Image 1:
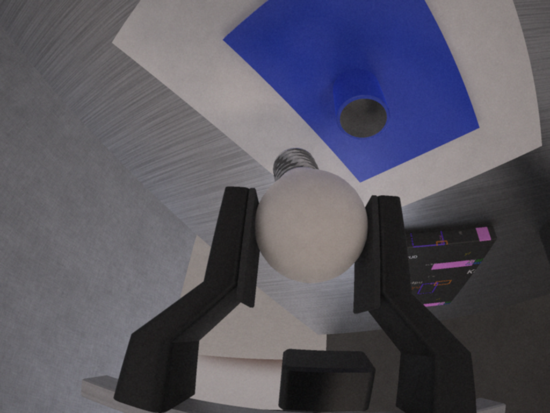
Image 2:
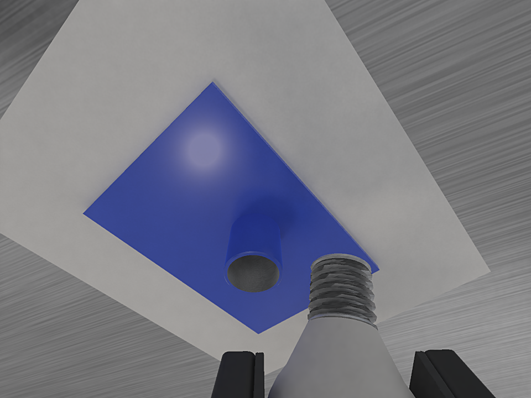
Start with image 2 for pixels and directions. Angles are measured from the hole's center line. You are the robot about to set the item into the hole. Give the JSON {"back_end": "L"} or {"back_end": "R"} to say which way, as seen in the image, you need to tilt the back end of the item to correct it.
{"back_end": "R"}
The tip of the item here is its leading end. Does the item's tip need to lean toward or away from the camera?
It needs to lean away from the camera.
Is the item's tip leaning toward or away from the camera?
It's leaning toward the camera.
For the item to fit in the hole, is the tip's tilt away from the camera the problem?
No
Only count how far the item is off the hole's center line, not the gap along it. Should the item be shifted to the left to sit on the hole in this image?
Yes
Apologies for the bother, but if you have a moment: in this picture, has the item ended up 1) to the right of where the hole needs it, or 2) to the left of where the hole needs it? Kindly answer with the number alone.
1
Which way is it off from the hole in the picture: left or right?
Right
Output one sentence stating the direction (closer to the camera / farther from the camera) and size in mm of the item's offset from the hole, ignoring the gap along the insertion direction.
The item is 12.5 mm closer to the camera.
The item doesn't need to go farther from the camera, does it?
Yes, it does.
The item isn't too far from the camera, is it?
No, it isn't.
